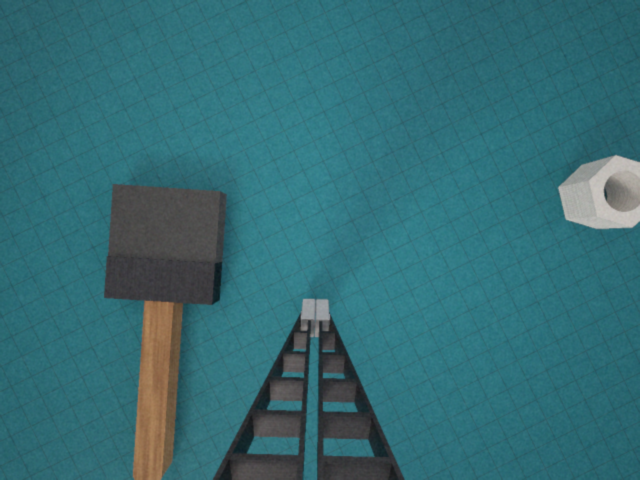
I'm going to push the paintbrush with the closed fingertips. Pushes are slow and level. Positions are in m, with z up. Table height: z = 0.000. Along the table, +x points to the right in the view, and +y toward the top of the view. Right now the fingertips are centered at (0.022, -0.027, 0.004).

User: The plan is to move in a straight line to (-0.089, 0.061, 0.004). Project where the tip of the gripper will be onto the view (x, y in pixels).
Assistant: (144, 172)

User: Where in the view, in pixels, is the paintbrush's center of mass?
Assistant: (164, 293)

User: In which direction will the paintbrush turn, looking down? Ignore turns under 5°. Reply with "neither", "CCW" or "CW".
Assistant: CCW
